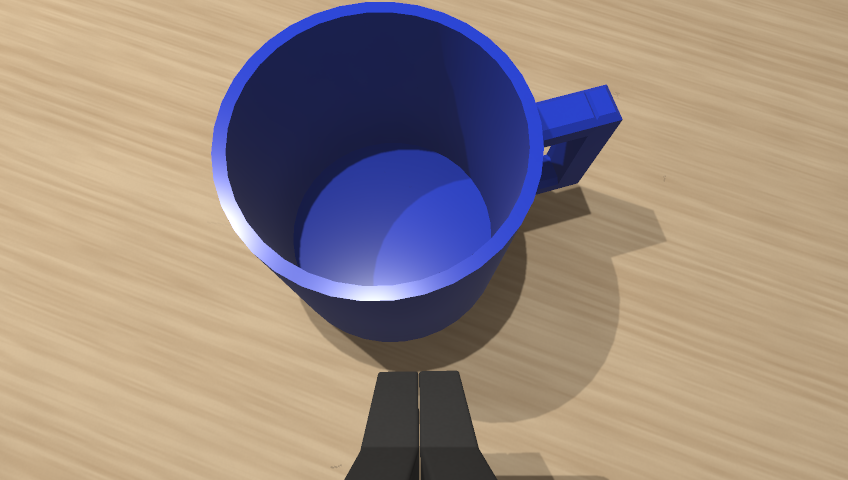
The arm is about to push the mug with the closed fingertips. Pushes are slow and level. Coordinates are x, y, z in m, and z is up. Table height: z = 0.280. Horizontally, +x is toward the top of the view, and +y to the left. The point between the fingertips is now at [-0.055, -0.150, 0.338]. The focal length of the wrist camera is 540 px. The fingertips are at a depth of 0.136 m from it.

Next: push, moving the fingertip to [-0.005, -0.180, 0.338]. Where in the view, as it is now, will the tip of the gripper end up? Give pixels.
[525, 212]

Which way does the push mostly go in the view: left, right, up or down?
up

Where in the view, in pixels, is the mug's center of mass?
[405, 200]

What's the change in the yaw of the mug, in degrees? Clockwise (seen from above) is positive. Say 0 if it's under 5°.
-28
